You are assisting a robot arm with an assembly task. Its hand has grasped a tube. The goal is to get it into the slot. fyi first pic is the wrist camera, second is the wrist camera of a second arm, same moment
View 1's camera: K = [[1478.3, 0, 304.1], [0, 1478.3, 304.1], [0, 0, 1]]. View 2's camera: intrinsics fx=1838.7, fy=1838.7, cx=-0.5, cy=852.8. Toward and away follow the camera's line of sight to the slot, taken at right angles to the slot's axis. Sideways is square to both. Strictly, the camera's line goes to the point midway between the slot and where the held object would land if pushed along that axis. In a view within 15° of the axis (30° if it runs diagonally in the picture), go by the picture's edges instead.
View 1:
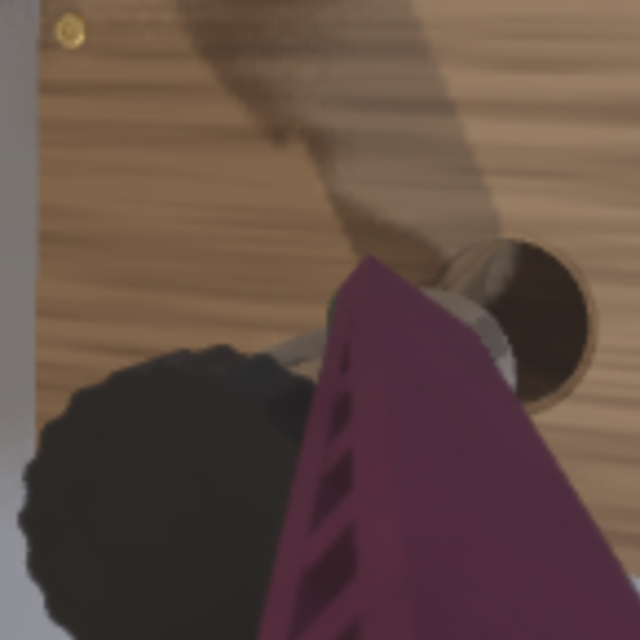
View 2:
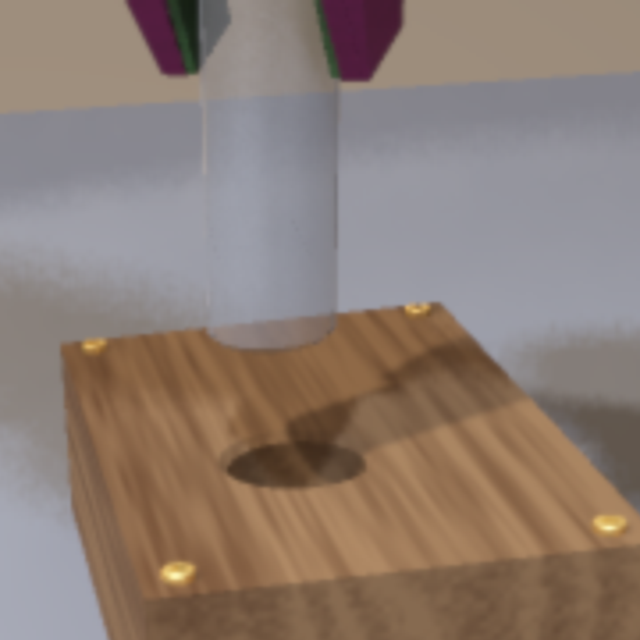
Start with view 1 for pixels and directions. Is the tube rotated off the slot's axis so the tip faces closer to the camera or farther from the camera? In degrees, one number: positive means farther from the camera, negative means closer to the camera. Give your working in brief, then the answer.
If it were straight, the tube would be seen about 19° from end-on
It's seen about 18° from end-on
Its tail end leans 19 - 18 = 1° closer to the camera, so its tip points farther from the camera
Final answer: 1
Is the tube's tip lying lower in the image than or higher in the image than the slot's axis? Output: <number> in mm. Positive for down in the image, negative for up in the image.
1.4
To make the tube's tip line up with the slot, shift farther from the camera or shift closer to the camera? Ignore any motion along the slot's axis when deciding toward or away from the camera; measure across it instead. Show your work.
View 1: tip at (435, 371), slot at (501, 324)
View 2: tip at (271, 332), slot at (296, 458)
Let g be the gap along the axis, d the offset away from view 1's camera, and s the offset downward in view 1
s ≈ 1.4 mm
In view 1 it looks 8.9 mm out along the axis: 0.27 g + 0.96 d - 0.01 s = 8.9
In view 2 it looks 18.2 mm out along the axis: 0.93 g + 0.27 d - 0.25 s = 18.2
Solving: g = 18.8 mm, d = 4.0 mm
Final answer: closer
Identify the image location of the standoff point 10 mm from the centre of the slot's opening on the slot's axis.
(480, 334)
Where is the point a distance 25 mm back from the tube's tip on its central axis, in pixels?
(367, 412)
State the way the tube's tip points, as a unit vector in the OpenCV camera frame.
[0.34, -0.12, 0.93]
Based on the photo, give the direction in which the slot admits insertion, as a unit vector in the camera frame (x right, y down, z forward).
[0.37, -0.11, 0.92]
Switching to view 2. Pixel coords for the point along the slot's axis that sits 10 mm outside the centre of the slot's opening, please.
(296, 394)
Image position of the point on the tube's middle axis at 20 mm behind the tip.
(270, 194)
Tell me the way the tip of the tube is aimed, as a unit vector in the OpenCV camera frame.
[0.09, 0.81, 0.57]
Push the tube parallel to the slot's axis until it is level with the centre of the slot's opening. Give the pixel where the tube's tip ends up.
(272, 454)
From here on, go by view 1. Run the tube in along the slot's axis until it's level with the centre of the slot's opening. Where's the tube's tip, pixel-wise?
(479, 348)
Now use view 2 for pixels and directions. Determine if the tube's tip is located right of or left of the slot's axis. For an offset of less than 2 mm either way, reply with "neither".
left
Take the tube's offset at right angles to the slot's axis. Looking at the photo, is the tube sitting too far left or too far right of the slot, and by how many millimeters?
Too far left, 3.7 mm
